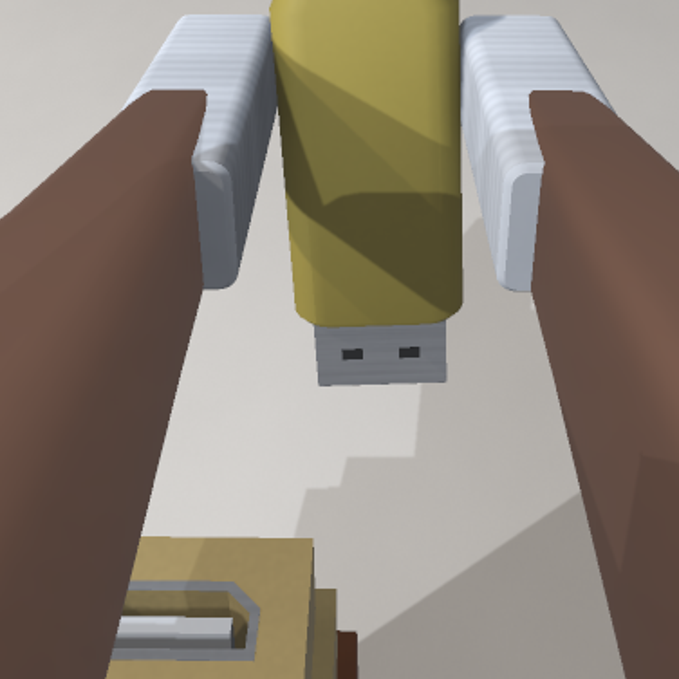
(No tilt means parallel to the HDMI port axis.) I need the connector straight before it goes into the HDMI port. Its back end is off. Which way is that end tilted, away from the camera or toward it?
Away from the camera.
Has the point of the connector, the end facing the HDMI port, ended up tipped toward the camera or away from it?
Toward the camera
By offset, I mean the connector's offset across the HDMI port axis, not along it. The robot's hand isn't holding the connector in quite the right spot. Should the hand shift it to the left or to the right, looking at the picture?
It should shift it to the left.
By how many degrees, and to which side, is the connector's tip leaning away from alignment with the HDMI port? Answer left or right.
2 degrees, right
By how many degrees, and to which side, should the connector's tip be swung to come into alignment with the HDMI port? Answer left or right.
2 degrees, left
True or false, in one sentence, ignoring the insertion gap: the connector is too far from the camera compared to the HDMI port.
True, it is too far from the camera.
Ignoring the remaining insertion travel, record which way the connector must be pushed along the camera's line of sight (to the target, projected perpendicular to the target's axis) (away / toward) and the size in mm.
Toward, 21.2 mm
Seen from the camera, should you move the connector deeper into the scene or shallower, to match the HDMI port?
Shallower
